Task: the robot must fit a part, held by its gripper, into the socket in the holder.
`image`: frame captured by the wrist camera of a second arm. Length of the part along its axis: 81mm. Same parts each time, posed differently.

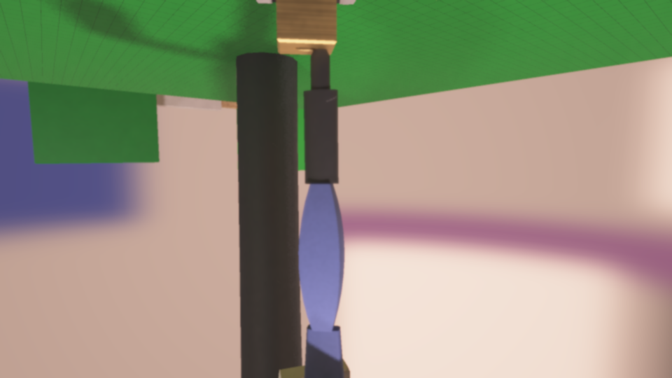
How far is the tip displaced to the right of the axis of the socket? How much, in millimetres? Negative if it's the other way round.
2.8
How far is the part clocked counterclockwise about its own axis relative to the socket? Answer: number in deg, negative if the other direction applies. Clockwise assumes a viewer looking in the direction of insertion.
17
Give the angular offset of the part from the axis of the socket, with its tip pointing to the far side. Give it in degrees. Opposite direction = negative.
3
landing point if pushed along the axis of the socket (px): [319, 48]

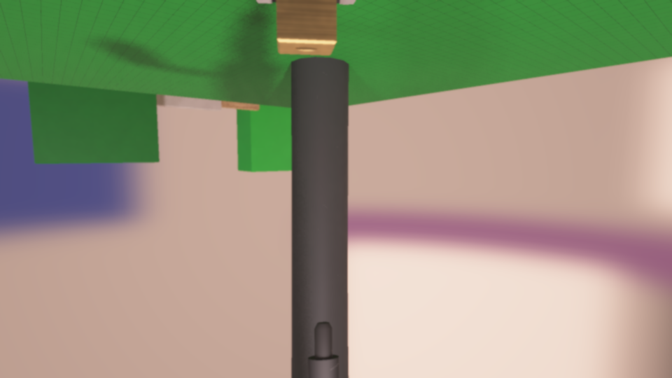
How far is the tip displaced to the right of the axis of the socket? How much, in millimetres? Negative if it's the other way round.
3.1
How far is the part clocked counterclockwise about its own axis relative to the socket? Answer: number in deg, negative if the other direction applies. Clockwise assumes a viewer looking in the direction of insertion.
2
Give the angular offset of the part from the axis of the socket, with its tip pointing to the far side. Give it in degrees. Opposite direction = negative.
1
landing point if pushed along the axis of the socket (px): [321, 51]

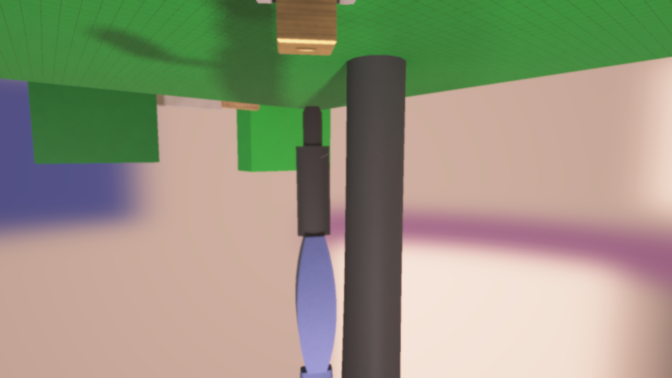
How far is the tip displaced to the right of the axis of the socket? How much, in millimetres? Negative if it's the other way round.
1.2
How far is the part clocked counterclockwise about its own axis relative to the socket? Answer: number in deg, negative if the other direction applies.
-2
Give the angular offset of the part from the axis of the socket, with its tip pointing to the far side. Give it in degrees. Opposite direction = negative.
0
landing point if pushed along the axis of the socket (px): [311, 49]

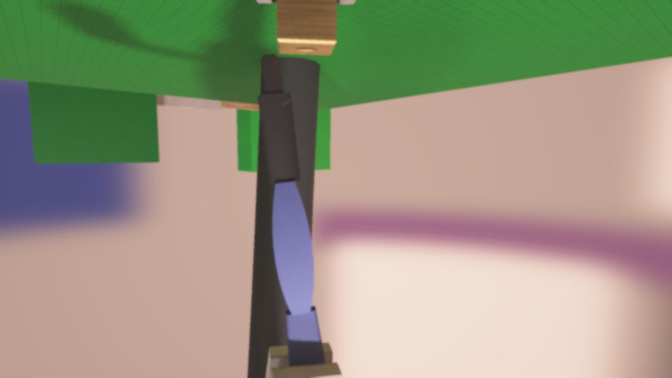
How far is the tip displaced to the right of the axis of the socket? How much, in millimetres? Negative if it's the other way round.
-7.4
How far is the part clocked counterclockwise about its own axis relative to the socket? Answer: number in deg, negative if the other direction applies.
-1
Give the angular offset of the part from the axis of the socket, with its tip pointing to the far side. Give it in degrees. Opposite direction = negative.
-2
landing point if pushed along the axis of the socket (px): [269, 53]

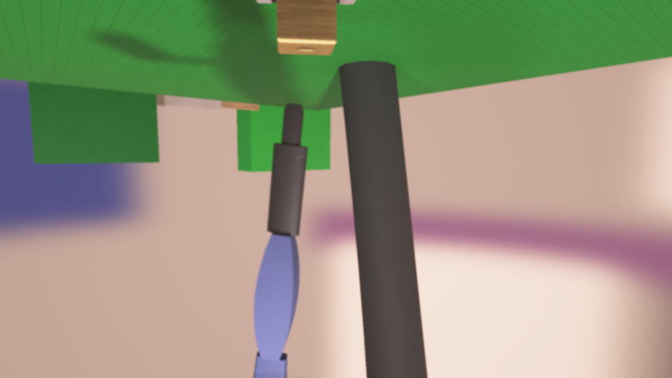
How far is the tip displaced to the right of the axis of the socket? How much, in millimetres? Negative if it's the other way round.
-2.4
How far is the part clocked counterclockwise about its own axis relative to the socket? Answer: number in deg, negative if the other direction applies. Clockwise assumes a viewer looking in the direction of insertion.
13
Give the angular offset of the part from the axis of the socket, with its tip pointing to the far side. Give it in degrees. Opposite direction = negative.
-8
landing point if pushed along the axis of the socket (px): [293, 44]

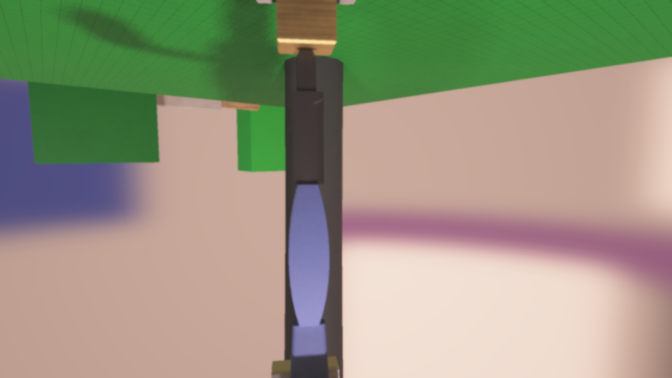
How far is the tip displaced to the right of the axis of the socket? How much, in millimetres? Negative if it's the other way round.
0.0
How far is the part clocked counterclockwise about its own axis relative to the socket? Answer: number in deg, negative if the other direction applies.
0
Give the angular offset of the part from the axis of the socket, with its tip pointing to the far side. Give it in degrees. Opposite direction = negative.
0
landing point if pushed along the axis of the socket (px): [306, 49]

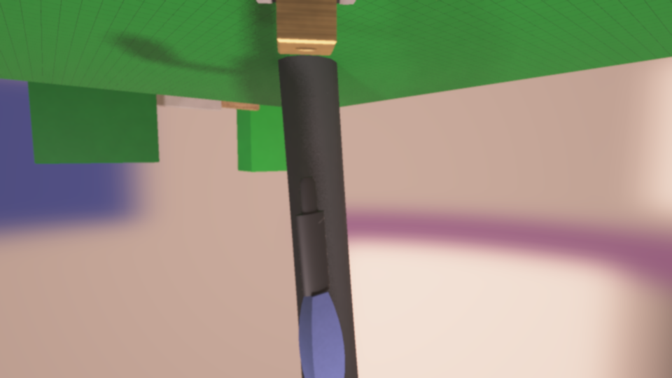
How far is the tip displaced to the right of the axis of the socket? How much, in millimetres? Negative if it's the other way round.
-0.1
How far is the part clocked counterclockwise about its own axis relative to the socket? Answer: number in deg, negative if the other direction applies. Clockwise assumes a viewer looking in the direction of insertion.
-23
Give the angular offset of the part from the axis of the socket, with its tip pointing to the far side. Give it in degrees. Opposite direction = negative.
-3
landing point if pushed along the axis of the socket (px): [305, 54]

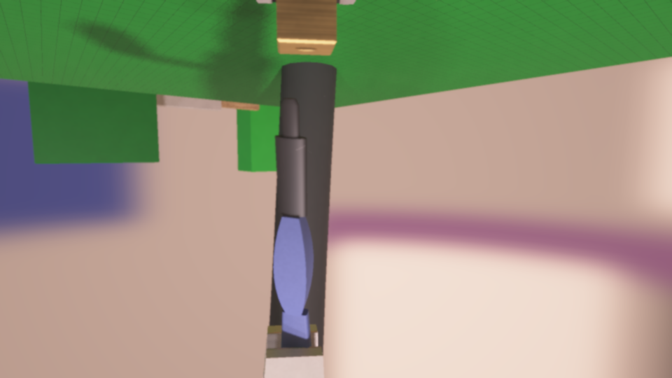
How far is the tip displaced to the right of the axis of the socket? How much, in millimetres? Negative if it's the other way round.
-3.4
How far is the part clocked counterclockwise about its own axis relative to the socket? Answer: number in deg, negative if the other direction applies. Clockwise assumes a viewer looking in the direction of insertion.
18
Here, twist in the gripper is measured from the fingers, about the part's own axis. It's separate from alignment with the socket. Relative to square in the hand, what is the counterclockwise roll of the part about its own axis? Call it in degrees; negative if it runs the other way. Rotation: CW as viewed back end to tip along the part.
20
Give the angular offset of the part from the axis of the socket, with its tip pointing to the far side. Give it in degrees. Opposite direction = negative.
-20
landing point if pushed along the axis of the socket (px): [288, 48]
